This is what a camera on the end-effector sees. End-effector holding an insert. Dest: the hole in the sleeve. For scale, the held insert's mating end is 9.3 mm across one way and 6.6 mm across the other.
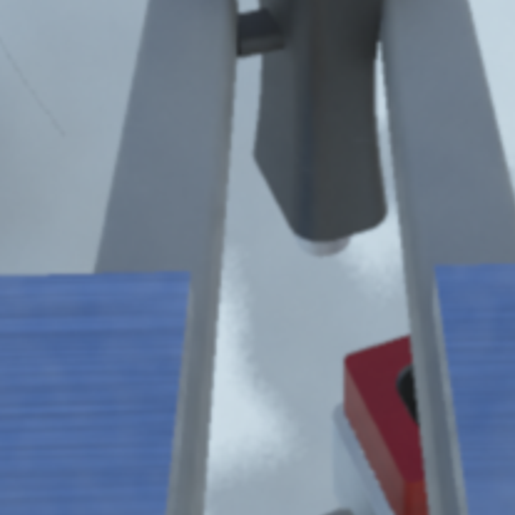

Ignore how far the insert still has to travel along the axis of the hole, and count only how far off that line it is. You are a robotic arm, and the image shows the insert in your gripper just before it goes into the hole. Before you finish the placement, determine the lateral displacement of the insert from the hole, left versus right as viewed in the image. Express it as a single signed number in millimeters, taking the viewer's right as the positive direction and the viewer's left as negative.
-14.6 mm
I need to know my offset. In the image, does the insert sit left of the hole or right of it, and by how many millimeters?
Left of it, 14.6 mm
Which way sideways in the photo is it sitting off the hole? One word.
left
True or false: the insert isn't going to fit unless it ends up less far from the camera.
True
